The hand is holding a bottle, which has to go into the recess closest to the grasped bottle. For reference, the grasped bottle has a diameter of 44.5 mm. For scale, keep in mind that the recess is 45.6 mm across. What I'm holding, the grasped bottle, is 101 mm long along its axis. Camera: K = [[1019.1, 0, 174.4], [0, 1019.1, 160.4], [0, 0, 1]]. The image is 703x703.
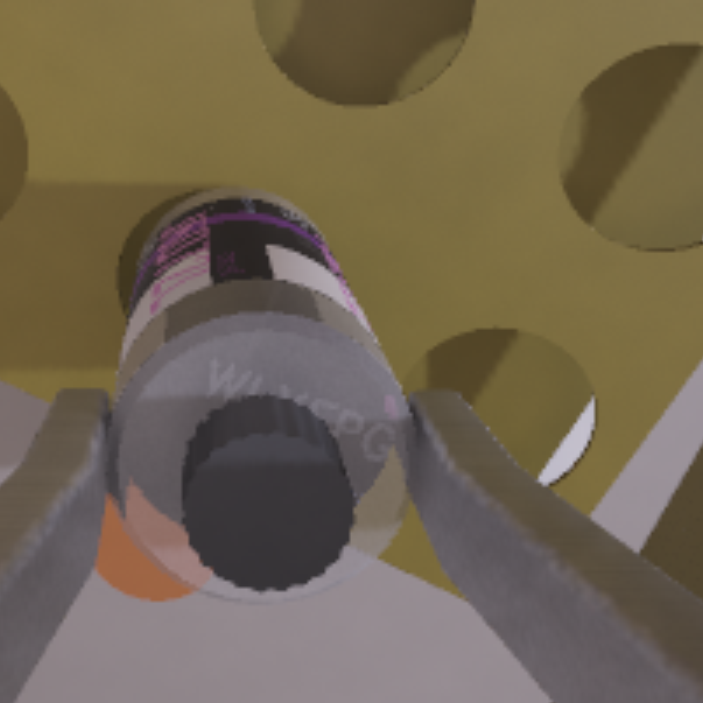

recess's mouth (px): (214, 283)
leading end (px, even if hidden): (234, 281)
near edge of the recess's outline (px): (229, 191)
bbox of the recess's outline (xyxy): [117, 190, 314, 372]
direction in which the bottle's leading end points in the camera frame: [0.02, -0.18, 0.98]
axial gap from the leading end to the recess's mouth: 3.1 mm
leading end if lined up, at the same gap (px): (213, 289)
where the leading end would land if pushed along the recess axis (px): (235, 276)
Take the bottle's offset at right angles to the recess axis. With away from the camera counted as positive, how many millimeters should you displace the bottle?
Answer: 2.8 mm
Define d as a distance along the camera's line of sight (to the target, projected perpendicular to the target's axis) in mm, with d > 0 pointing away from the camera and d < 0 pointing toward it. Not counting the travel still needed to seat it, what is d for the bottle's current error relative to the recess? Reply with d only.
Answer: -2.8
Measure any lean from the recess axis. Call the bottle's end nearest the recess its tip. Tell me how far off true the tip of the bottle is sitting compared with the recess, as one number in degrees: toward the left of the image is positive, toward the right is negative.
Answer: 5°
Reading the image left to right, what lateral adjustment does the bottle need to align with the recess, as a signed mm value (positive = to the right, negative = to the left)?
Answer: -4.5 mm
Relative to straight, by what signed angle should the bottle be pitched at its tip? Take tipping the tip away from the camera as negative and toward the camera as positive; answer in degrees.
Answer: +7°
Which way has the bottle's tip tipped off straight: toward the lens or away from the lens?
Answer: Away from the lens, by 7°.
